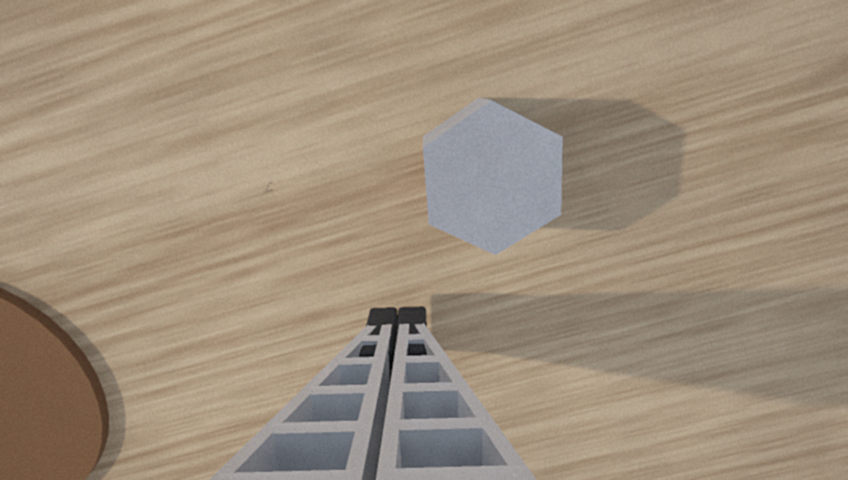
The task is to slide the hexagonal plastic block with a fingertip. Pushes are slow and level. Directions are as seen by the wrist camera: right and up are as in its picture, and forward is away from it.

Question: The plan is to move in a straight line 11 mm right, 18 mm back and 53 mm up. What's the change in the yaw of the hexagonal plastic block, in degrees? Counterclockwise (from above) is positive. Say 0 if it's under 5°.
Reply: -53

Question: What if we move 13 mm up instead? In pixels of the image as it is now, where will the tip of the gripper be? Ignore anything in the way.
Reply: [399, 294]
